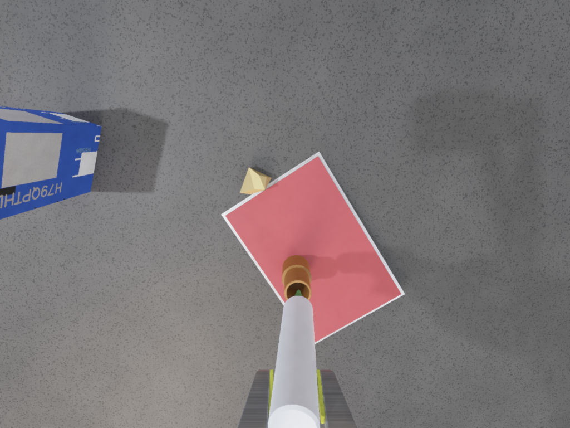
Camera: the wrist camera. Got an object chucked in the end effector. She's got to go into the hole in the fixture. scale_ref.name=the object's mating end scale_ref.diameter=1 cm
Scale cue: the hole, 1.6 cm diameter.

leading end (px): [298, 291]
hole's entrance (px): [297, 293]
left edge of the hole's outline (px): [286, 294]
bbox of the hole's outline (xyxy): [286, 282, 309, 304]
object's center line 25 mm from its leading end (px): [298, 309]
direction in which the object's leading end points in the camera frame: [0.07, -0.18, 0.98]
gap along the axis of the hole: 4.2 mm
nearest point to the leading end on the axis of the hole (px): [298, 296]
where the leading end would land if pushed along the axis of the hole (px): [298, 288]
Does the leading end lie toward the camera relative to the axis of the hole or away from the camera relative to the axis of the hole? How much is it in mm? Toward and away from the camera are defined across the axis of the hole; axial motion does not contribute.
toward, 3.6 mm
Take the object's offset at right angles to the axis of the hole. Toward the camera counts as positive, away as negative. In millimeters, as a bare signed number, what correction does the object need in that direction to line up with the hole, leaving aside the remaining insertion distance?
-3.6
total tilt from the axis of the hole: 3°
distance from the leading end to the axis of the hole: 3.7 mm
